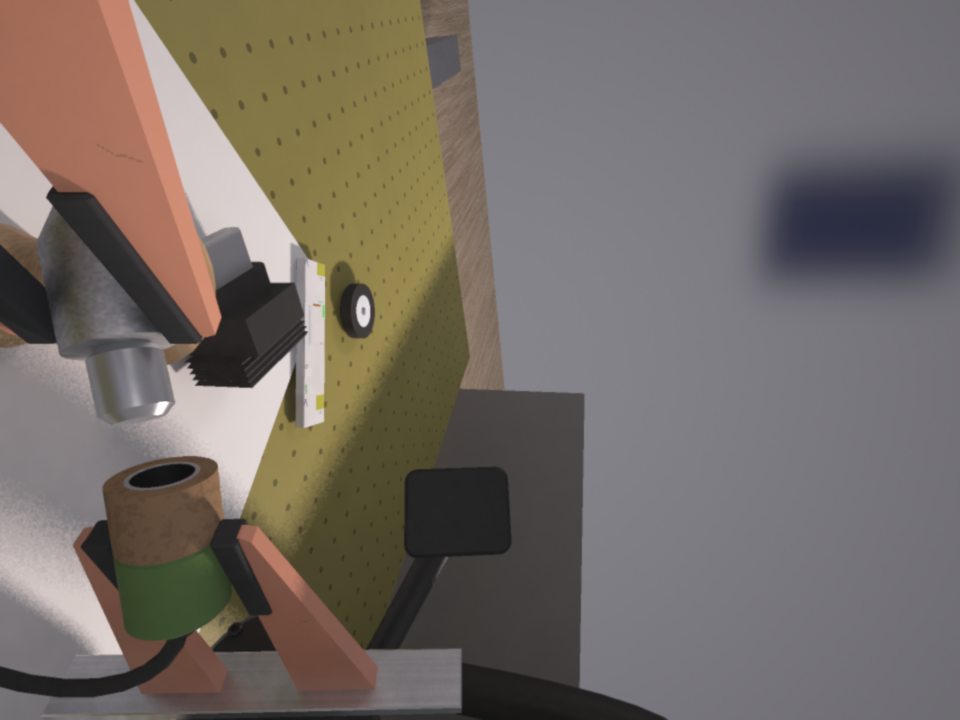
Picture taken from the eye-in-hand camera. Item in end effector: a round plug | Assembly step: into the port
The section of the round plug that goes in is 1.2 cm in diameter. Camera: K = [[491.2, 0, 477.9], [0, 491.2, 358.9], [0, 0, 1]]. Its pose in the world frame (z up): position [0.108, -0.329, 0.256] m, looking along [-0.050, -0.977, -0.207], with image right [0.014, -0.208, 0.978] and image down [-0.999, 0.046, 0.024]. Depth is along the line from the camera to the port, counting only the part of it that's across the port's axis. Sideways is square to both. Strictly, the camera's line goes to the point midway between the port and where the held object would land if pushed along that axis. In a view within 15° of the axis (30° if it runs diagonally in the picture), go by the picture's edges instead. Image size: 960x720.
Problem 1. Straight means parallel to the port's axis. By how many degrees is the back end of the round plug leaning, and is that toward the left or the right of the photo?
4°, toward the left.
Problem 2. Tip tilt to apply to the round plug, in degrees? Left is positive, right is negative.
+4°
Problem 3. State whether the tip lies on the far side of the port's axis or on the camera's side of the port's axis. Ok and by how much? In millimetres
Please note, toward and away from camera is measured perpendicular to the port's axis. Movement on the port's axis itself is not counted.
16.7 mm to the camera's side
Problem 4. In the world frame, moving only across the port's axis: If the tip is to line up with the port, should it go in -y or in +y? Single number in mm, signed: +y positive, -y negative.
-13.1
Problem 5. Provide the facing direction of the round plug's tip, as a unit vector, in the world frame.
[-0.95, 0.06, 0.30]
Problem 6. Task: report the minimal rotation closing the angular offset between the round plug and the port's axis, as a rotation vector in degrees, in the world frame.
[3, -19, 12]
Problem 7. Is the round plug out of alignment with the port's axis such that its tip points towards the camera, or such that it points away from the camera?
Towards
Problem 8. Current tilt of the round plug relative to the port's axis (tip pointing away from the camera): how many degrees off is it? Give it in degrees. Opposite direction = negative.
-22
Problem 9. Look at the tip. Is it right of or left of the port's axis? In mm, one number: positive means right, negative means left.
-2.6
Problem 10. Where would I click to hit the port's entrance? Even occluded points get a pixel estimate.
x=163, y=475
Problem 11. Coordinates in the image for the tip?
x=139, y=420
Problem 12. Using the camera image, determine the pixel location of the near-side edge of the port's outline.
x=164, y=485
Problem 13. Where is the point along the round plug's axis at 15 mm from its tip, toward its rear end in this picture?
x=122, y=341
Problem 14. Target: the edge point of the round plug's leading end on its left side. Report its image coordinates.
x=112, y=425
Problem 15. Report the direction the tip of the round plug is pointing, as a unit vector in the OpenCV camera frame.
[0.27, 0.96, -0.07]
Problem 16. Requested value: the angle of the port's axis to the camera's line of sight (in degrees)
69
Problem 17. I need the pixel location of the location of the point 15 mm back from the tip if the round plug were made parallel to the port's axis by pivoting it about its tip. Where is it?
x=128, y=339
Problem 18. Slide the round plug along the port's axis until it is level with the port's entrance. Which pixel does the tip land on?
x=152, y=509
